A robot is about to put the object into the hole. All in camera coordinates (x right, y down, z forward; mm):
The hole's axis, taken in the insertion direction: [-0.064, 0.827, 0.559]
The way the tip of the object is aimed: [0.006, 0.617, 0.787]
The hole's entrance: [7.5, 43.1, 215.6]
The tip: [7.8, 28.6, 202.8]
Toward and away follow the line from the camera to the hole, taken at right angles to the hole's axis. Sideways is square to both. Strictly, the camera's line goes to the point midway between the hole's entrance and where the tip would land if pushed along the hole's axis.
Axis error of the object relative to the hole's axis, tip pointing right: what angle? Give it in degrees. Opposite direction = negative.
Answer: 2
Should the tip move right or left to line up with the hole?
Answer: right
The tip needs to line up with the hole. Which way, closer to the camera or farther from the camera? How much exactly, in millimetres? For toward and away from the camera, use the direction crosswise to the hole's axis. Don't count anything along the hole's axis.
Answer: farther, 2.5 mm
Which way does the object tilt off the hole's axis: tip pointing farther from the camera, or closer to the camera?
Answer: farther
